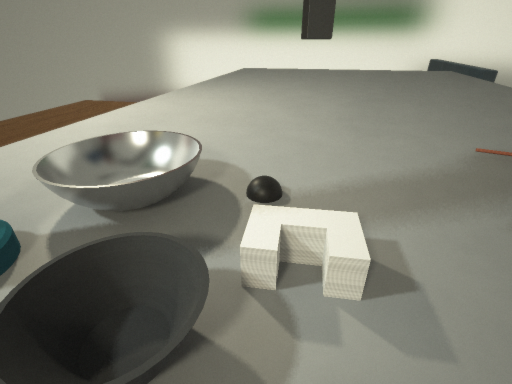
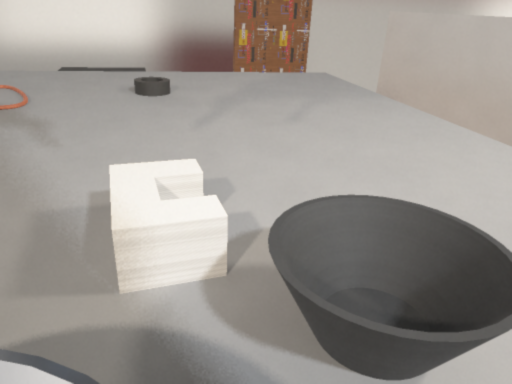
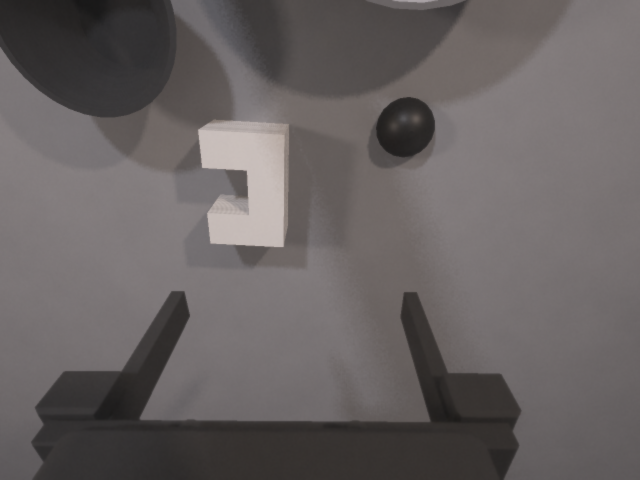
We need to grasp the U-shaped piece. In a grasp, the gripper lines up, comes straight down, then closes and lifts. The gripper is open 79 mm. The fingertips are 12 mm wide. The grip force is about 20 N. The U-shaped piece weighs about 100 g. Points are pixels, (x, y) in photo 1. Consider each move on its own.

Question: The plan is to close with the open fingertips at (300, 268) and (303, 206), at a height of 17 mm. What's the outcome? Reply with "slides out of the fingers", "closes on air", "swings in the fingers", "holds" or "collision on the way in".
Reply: holds

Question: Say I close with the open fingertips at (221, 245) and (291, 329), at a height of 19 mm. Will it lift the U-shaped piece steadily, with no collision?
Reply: No

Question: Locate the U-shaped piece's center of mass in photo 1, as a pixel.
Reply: (301, 244)

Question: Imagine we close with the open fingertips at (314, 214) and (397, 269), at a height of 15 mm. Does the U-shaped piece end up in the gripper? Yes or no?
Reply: No

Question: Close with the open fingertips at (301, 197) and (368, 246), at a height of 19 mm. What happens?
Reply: It slips out as the fingers close.

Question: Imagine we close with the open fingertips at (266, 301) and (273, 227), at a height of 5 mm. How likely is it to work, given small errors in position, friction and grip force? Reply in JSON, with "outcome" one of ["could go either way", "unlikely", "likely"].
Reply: {"outcome": "likely"}
